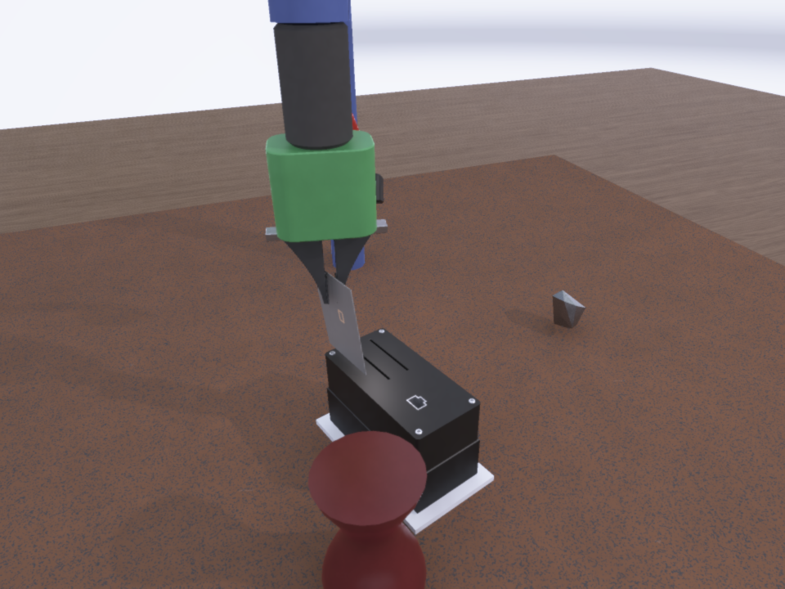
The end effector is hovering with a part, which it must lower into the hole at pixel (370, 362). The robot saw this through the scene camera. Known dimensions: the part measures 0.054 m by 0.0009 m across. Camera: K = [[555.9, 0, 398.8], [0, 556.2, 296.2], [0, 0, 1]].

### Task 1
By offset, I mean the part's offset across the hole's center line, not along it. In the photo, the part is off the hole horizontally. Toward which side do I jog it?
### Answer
The right side
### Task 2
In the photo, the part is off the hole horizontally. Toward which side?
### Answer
The left side
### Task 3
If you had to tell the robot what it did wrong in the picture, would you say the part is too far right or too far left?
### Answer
I'd say it's too far left.
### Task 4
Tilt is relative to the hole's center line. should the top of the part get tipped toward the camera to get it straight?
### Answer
no
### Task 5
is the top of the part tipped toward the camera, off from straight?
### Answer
yes
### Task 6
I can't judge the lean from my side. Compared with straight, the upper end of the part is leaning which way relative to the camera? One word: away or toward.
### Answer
toward
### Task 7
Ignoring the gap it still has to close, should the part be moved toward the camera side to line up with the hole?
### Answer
Yes
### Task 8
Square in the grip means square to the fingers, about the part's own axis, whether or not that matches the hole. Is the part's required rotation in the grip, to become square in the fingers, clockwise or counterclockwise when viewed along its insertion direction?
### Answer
Clockwise
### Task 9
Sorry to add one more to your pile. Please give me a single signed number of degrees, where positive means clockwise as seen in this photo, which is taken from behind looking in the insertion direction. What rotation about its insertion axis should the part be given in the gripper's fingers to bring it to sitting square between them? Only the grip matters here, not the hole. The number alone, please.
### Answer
29
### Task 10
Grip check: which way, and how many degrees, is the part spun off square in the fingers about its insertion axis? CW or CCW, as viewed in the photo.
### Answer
CCW 29°
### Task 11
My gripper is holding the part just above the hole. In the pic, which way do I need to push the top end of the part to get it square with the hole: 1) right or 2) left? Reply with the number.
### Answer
1
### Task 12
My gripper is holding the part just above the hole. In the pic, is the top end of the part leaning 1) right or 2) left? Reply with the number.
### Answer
2
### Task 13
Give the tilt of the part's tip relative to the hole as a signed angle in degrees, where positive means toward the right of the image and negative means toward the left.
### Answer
+5°
